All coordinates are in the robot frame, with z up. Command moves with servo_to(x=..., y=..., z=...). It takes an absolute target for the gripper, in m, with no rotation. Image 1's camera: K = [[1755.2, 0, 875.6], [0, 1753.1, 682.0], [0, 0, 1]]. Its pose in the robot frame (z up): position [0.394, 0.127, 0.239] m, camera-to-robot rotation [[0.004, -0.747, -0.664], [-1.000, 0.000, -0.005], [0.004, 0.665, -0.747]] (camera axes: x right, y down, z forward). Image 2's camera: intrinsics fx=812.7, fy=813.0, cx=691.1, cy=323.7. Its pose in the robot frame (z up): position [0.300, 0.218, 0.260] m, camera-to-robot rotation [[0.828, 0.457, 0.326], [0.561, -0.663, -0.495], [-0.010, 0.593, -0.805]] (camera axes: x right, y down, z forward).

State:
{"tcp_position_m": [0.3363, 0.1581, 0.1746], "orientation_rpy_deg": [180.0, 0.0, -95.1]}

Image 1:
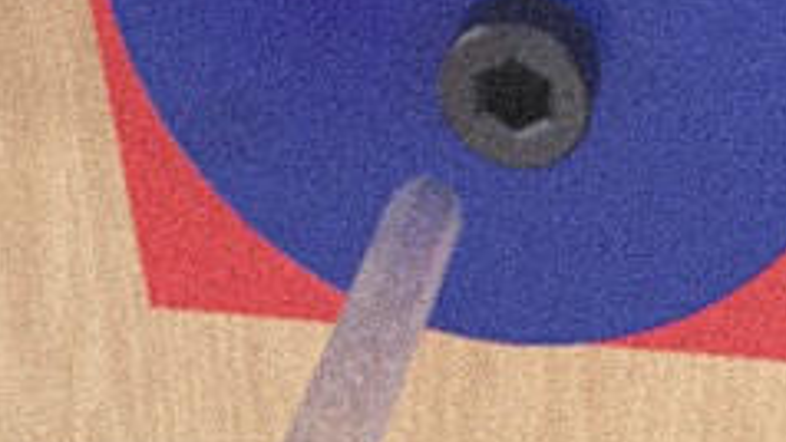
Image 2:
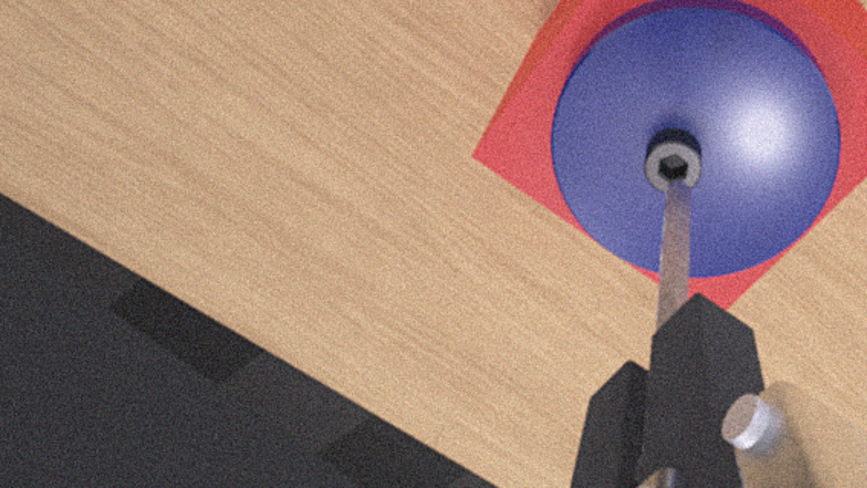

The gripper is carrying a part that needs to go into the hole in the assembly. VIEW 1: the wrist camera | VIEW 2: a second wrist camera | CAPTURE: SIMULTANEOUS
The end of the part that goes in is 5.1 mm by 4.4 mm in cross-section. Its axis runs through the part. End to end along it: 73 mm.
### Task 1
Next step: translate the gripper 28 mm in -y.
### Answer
servo_to(x=0.3363, y=0.1301, z=0.1746)
